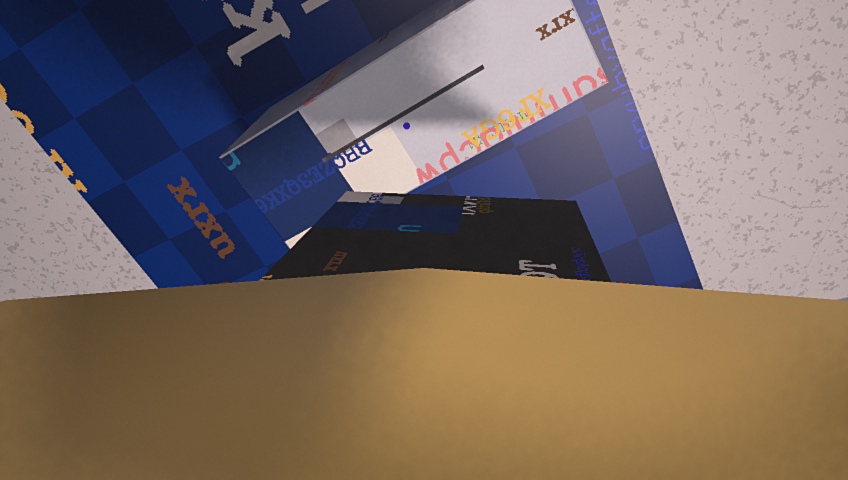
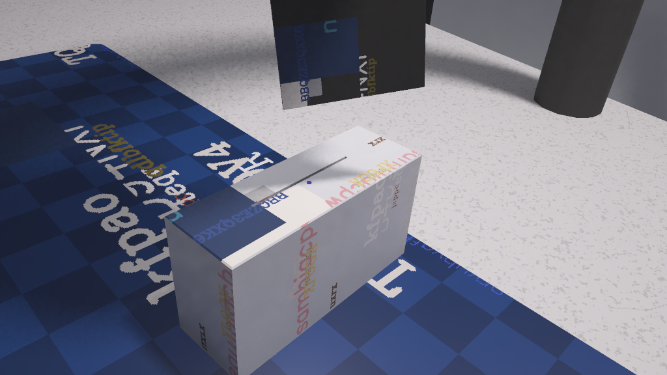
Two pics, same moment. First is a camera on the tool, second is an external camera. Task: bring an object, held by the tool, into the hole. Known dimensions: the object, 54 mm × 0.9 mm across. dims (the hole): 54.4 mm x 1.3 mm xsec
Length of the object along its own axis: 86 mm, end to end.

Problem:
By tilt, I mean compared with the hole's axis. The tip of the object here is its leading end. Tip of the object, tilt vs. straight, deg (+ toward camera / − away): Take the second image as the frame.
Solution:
5°
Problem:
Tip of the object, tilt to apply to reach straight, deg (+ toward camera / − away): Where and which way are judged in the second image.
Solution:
-5°
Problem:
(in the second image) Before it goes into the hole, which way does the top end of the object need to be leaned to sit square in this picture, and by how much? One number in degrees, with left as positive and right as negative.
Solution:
-8°
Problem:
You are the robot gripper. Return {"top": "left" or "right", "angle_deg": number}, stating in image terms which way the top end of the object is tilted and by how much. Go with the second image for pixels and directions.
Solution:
{"top": "left", "angle_deg": 8}
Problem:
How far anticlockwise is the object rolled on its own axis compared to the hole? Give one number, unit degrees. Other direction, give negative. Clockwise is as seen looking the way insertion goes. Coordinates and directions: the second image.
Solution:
-31
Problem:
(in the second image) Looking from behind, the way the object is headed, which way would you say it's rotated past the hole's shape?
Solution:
Clockwise.
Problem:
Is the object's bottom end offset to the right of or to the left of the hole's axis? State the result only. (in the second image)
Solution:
Right
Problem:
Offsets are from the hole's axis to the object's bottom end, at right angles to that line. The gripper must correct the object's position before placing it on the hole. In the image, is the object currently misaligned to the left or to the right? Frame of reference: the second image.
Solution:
To the right
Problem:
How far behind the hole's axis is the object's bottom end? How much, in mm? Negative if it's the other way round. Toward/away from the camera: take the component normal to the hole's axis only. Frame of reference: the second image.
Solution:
-3.4
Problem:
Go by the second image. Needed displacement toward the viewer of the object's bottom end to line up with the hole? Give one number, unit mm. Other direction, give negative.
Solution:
-3.4
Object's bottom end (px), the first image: (458, 197)
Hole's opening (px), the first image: (400, 115)
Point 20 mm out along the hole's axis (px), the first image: (395, 136)
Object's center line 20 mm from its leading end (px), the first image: (452, 222)
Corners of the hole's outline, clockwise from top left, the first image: (324, 157), (479, 66), (481, 70), (327, 161)
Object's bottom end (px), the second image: (355, 97)
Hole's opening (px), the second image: (303, 179)
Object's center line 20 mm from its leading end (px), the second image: (353, 42)
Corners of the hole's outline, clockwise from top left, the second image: (252, 204), (343, 157), (346, 158), (255, 205)
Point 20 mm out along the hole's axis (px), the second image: (304, 136)
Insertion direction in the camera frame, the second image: [-0.07, 0.83, 0.56]
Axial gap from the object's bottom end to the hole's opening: 39.0 mm
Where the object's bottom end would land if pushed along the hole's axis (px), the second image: (347, 187)
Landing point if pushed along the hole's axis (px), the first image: (455, 146)
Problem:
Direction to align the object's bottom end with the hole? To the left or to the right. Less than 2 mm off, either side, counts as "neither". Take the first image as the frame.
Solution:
Left
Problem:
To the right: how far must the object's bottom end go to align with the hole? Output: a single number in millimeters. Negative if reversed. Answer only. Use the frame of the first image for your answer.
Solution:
-16.7
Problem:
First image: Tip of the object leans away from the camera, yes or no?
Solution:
Yes
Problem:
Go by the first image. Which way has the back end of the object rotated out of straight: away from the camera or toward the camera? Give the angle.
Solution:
Toward the camera, 7°
